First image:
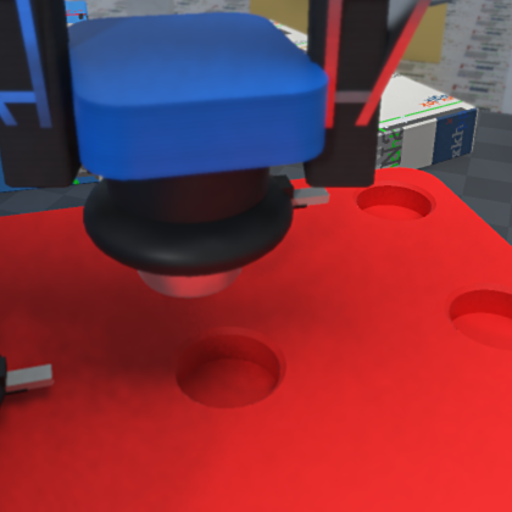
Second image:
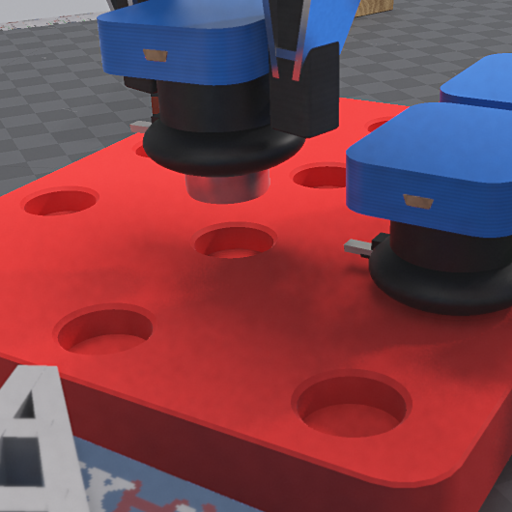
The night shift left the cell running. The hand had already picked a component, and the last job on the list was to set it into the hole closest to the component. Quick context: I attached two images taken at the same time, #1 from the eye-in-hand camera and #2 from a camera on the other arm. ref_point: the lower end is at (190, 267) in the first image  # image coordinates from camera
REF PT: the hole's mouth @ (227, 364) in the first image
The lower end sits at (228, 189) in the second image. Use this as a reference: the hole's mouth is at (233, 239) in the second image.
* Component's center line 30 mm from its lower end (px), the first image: (187, 101)
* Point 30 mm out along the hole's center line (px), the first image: (225, 212)
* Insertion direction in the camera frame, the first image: [0.00, 0.90, 0.43]
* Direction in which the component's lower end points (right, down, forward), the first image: [-0.02, 0.90, 0.43]
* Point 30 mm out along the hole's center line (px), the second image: (227, 110)
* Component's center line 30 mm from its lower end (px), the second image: (218, 46)
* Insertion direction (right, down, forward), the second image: [0.03, 0.89, 0.45]
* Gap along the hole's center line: 15.6 mm
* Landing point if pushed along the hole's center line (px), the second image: (231, 256)
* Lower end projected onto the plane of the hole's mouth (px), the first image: (193, 340)
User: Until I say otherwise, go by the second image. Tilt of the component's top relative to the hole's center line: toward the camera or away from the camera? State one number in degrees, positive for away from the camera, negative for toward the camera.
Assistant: 1
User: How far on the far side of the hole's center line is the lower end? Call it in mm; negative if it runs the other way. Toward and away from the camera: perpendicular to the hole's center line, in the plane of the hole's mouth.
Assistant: -8.9
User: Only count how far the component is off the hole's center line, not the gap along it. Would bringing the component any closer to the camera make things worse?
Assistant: Yes
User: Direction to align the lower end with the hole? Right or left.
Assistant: Right
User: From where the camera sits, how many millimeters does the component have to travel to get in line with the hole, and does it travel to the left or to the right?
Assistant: 0.6 mm, to the right
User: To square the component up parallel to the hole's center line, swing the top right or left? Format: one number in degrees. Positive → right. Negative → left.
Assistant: 1
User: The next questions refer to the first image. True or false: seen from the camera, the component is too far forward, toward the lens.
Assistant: False
